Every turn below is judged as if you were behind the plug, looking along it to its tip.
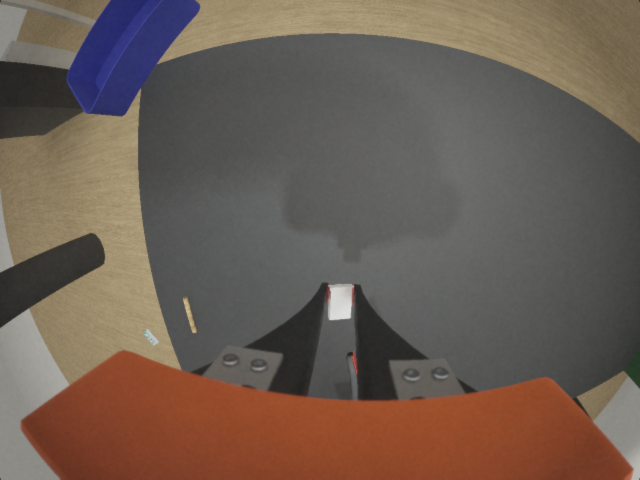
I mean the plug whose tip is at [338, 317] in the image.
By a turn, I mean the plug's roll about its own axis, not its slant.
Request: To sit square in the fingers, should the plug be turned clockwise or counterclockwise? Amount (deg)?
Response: 19 degrees clockwise
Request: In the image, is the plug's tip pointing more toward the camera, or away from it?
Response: Away
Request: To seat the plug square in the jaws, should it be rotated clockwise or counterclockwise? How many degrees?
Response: 19 degrees clockwise
